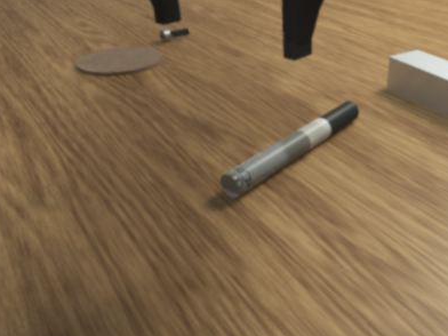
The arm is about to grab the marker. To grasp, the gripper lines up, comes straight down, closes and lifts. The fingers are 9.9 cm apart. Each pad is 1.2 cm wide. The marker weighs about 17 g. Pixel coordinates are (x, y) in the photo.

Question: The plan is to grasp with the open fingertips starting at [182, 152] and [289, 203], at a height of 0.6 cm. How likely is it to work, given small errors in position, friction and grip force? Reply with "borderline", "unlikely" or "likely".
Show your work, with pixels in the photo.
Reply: Way in: clear.
The fingers overlap it by 1.0 cm from their tips.
Width at the pads: 1.5 cm
Once gripped, the pads press on it head-on.
Weight: about 17 g
Center of mass: [298, 143], 5.9 cm horizontally from the middle of where it's gripped
The pads can hold that.
Answer: likely
